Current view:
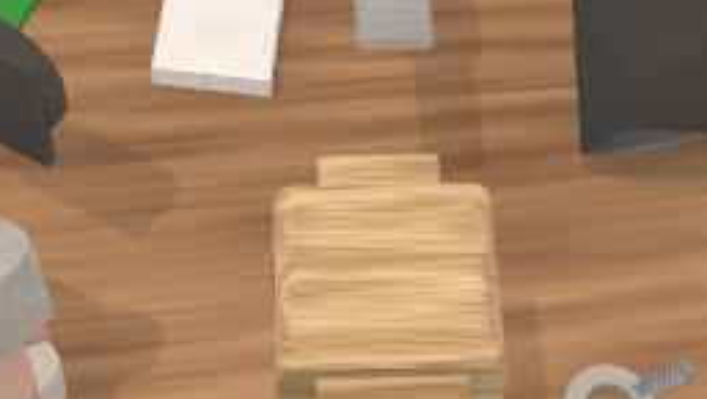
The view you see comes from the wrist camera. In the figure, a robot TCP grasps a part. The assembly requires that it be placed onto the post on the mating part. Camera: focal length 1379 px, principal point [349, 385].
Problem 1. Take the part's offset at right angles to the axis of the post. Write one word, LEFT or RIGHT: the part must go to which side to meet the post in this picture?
RIGHT

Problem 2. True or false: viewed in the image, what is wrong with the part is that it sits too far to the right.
False

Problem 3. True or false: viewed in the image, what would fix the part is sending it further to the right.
True

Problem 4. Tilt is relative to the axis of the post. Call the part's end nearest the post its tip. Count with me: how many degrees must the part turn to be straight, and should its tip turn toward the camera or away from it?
2 degrees, toward the camera.

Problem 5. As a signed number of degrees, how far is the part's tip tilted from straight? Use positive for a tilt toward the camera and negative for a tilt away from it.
-2°

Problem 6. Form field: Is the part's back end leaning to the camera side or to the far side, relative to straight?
The back end leans 2° to the camera side.

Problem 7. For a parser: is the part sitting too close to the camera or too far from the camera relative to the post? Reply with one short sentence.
It is too far from the camera.

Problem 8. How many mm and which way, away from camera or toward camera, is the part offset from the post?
4.5 mm away from the camera.
